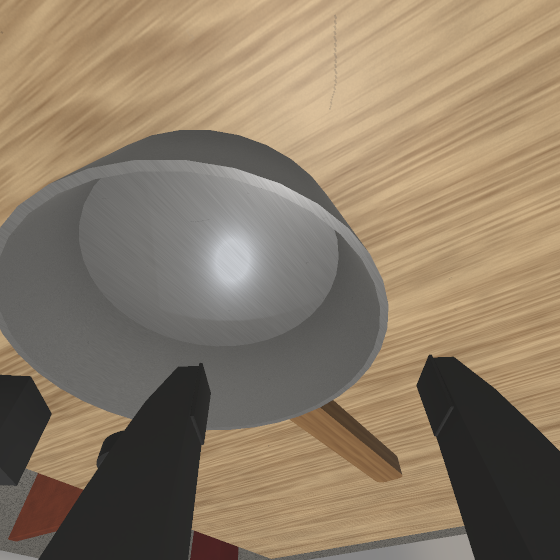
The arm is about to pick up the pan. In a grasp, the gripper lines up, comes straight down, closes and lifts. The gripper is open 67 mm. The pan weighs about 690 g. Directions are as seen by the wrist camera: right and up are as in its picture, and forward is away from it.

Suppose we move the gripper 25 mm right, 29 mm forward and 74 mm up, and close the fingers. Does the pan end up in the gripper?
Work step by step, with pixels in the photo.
Open fingertips: (284, 170) and (455, 164)
Their height above the table: 25 mm
Way in: a finger hits the pan at (287, 187).
Answer: No

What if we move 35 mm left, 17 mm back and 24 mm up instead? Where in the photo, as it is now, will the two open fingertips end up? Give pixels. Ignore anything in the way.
(60, 306) and (314, 297)
